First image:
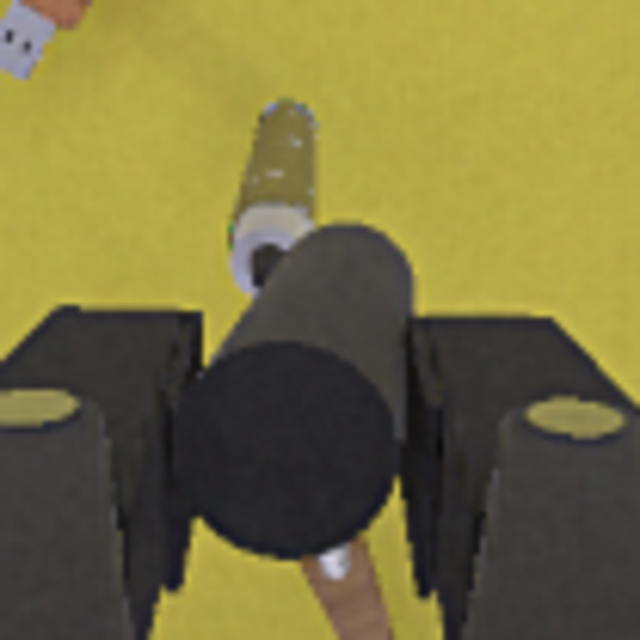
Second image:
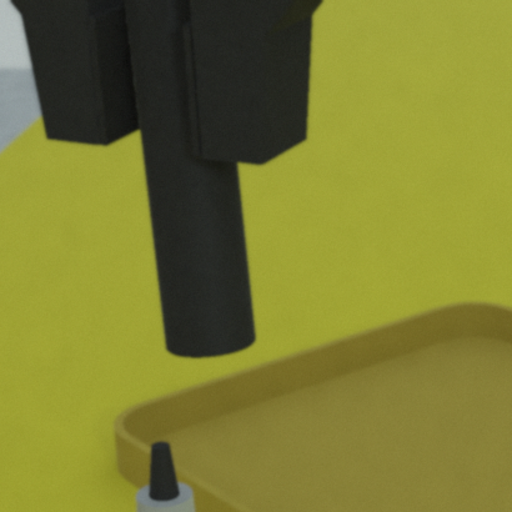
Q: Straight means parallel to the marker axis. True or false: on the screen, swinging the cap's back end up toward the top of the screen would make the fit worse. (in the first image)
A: True

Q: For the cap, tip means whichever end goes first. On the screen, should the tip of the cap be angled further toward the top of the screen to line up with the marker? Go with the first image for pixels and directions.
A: Yes

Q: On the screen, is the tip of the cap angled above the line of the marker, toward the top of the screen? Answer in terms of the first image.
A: No

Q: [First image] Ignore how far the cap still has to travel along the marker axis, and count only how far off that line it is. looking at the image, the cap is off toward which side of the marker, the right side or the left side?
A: the right side

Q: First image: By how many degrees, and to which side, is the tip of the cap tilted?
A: 5° to the right

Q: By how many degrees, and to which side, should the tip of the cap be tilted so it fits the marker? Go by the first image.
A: 5° to the left

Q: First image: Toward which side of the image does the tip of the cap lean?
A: Right

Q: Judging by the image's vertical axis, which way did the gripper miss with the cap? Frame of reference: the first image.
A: Up

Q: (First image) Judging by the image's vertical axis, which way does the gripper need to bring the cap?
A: Down

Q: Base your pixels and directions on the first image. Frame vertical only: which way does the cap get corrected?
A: Toward the bottom
